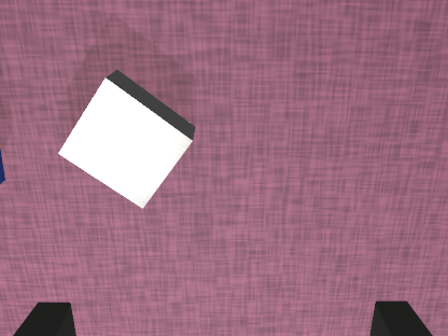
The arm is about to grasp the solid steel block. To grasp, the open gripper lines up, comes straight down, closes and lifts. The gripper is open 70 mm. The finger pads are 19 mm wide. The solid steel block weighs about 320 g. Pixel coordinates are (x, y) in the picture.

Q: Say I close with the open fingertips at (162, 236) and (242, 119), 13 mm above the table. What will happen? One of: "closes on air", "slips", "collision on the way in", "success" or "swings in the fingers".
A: closes on air
